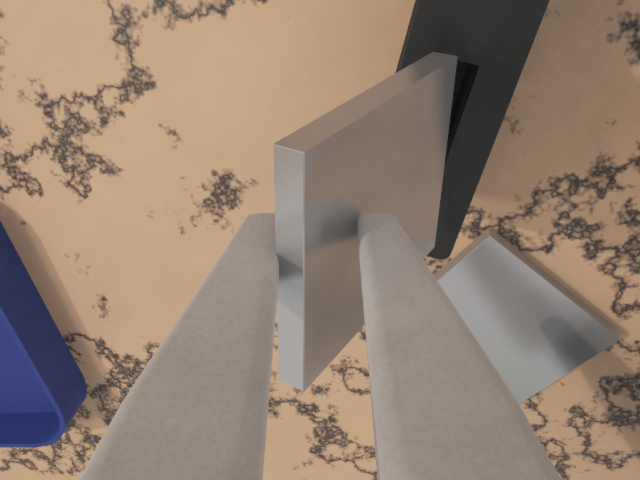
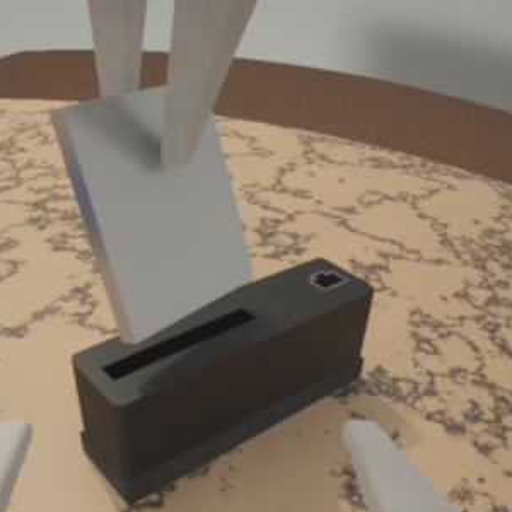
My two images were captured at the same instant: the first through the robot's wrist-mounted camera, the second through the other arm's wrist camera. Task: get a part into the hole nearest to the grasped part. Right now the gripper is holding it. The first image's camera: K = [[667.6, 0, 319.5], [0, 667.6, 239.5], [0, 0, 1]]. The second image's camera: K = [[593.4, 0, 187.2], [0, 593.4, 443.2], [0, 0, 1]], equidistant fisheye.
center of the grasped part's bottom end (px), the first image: (434, 156)
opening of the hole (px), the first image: (433, 156)
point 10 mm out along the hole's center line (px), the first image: (431, 172)
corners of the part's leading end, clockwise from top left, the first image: (433, 51), (458, 55), (434, 246), (414, 240)
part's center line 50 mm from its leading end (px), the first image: (338, 239)
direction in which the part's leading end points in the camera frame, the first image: [0.52, -0.44, 0.73]
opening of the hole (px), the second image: (182, 341)
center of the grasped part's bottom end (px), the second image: (193, 307)
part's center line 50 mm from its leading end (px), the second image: (149, 150)
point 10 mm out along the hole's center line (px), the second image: (182, 314)
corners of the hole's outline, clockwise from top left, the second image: (100, 368), (242, 307), (257, 318), (113, 381)
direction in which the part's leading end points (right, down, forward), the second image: [0.26, 0.84, 0.48]
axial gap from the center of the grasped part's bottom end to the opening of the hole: 10.2 mm
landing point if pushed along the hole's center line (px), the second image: (193, 334)
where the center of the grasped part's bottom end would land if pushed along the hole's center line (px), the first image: (435, 139)
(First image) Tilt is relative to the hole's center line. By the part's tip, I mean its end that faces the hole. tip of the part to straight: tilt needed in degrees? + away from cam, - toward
-3°
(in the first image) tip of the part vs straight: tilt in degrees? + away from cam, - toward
+3°
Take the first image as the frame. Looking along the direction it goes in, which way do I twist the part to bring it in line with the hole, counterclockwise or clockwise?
Twist it 11° clockwise.
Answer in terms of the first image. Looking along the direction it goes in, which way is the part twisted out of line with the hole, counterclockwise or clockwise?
It's twisted 11° counterclockwise out of line.
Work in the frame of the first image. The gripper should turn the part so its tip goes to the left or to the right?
So the tip goes to the left.
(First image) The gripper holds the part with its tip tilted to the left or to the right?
The tip is tilted to the right.
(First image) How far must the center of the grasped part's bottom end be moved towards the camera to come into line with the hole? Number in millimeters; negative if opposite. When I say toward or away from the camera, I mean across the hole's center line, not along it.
-4.9
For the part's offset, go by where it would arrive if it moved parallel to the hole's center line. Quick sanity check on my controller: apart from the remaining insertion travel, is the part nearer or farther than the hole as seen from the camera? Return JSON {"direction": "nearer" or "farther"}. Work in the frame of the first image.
{"direction": "nearer"}
